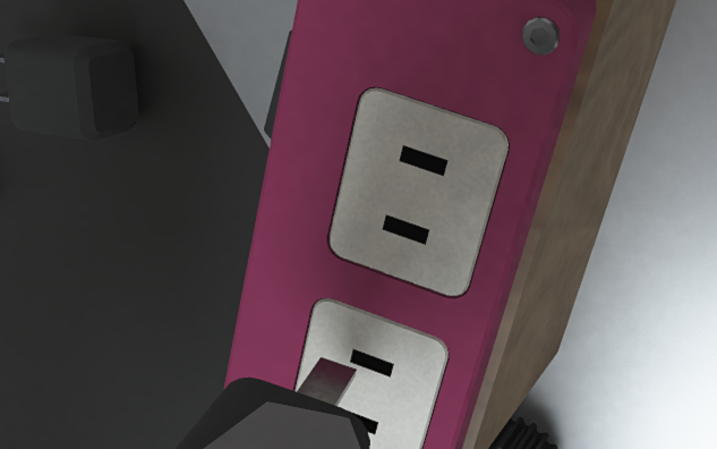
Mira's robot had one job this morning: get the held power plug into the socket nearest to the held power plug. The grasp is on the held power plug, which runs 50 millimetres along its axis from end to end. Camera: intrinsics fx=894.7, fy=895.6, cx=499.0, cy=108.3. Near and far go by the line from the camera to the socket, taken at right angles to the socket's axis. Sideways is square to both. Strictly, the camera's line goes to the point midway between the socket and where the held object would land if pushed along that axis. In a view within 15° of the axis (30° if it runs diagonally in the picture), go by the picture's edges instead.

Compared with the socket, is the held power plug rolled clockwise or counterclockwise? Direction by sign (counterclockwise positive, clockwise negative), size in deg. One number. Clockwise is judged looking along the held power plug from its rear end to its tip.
1

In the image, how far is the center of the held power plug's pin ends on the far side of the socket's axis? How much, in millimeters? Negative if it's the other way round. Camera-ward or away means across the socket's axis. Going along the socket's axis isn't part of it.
-3.2

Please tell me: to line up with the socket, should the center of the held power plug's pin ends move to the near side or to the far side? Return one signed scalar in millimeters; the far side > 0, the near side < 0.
3.2

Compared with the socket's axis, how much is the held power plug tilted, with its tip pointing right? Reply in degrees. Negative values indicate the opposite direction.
-1

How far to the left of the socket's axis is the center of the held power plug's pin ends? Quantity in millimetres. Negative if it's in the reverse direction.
4.3

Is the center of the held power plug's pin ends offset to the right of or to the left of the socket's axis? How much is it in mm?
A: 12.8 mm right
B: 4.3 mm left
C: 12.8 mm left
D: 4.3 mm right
B
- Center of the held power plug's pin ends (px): [331, 397]
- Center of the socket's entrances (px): [364, 392]
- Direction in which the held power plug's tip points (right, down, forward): [0.19, -0.29, 0.94]
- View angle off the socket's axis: 40°
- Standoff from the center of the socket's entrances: 9.1 mm
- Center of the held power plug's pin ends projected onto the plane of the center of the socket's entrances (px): [351, 366]
